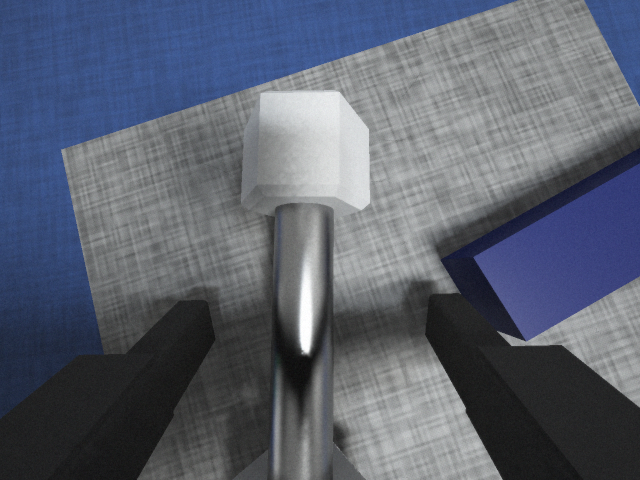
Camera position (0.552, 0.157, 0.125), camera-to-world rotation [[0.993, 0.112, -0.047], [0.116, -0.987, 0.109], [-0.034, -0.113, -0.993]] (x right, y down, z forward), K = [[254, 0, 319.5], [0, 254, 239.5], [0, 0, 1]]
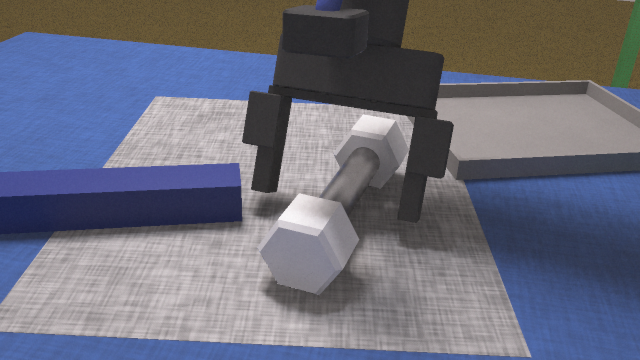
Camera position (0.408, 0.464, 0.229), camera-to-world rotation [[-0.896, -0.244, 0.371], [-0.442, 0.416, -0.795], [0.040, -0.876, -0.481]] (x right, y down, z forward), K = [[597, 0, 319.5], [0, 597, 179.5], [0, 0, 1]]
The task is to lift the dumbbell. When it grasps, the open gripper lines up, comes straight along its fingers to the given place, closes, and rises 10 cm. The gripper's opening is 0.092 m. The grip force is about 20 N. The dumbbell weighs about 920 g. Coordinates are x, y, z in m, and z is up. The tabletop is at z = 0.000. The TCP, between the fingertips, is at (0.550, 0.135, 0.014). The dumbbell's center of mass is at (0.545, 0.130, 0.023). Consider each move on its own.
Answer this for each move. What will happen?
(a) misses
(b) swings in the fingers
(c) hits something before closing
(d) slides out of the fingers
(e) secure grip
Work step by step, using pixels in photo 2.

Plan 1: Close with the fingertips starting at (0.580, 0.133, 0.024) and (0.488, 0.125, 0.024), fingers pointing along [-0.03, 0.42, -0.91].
Open fingertips: (298, 179) and (424, 208)
Their height above the table: 0.024 m
Way in: clear.
The fingers overlap it by 0.017 m from their tips.
Width at the pads: 0.024 m
Once gripped, the pads press on it head-on.
Weight: about 920 g
Center of mass: (344, 191)
The pads can hold that.
Answer: e

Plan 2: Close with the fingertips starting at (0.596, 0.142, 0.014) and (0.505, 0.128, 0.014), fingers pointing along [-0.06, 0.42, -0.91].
Open fingertips: (272, 192) and (398, 217)
Their height above the table: 0.014 m
Way in: clear.
The fingers overlap it by 0.029 m from their tips.
Width at the pads: 0.023 m
Once gripped, the pads press on it head-on.
Weight: about 920 g
Center of mass: (344, 191)
The pads can hold that.
Answer: e

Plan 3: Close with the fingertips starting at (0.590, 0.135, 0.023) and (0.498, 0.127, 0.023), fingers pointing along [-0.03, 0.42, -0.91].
Open fingertips: (284, 179) and (409, 207)
Their height above the table: 0.023 m
Way in: clear.
The fingers overlap it by 0.019 m from their tips.
Width at the pads: 0.024 m
Once gripped, the pads press on it head-on.
Weight: about 920 g
Center of mass: (344, 191)
The pads can hold that.
Answer: e
